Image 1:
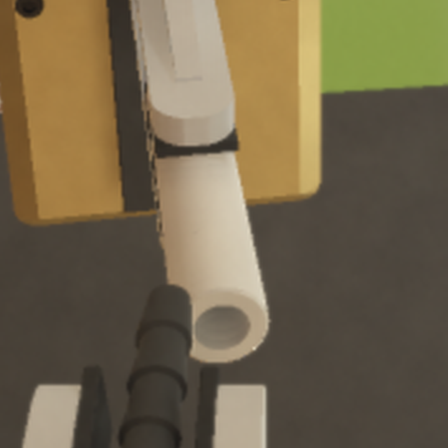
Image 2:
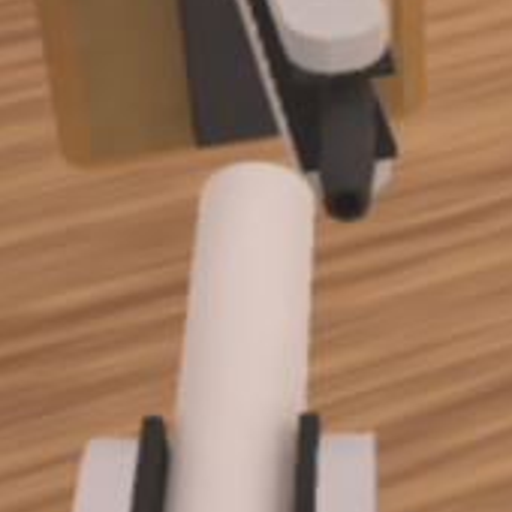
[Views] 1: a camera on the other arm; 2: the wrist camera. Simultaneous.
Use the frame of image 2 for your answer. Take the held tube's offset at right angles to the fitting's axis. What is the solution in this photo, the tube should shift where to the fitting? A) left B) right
B
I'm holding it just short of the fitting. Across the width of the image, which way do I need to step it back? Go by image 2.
To the right.
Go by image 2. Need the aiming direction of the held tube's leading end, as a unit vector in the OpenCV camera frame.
[-0.01, -0.67, 0.75]
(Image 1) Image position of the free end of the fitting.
(169, 301)
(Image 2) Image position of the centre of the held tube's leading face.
(257, 198)
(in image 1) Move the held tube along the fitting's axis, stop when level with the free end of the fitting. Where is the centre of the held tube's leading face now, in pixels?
(219, 358)
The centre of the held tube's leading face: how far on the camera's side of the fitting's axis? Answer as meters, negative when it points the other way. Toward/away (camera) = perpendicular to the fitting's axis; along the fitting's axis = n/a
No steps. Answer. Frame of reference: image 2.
0.0036
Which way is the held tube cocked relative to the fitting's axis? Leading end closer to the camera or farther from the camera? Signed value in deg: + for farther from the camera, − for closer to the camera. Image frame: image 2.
-10
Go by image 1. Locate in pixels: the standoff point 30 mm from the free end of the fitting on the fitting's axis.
(195, 126)
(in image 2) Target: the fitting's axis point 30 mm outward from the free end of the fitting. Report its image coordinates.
(340, 472)
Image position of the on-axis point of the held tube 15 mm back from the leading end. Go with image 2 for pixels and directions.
(245, 347)
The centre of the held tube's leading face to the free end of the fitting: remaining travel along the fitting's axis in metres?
0.0044 m
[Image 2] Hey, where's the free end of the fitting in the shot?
(346, 204)
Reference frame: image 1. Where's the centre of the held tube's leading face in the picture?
(221, 327)
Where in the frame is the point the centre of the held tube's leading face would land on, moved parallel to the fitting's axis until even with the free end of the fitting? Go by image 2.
(260, 166)
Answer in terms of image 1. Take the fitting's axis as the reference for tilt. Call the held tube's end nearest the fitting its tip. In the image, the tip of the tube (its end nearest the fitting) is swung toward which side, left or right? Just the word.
right
